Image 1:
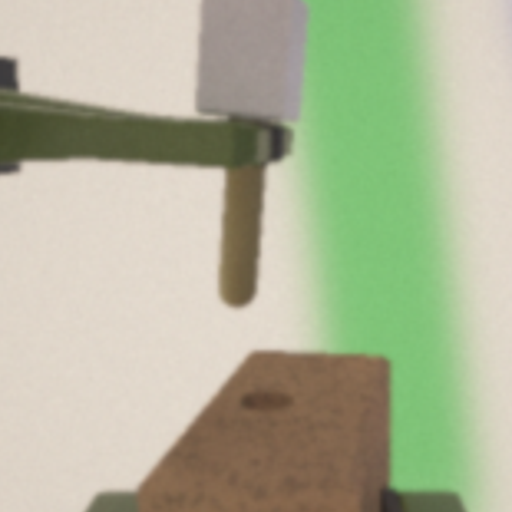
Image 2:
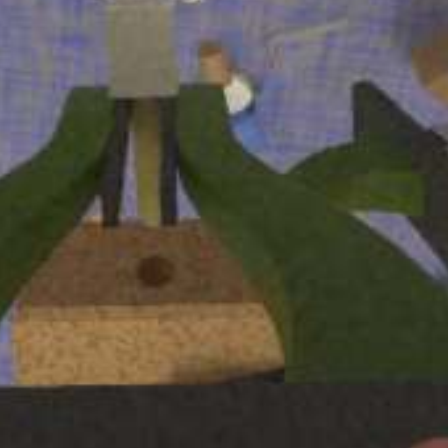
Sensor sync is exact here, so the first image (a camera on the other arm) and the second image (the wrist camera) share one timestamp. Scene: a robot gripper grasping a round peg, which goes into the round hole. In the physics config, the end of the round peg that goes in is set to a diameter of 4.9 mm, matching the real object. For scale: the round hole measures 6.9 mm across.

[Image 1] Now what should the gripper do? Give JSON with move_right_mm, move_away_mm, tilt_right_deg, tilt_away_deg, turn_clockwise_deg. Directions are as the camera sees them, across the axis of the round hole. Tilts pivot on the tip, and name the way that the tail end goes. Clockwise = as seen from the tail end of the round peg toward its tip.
{"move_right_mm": 3.5, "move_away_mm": -0.7, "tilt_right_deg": -6, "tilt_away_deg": 0, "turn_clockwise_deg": 0}
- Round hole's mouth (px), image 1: x=266, y=400
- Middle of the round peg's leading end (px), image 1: x=236, y=307
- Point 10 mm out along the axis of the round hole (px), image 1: x=265, y=322
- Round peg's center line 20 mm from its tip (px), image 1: x=247, y=142
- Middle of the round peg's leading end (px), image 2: x=153, y=224
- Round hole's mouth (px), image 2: x=154, y=271
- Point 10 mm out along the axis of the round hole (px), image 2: x=153, y=219
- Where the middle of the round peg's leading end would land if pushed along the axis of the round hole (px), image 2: x=155, y=288
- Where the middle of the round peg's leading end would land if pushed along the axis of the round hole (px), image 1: x=239, y=399
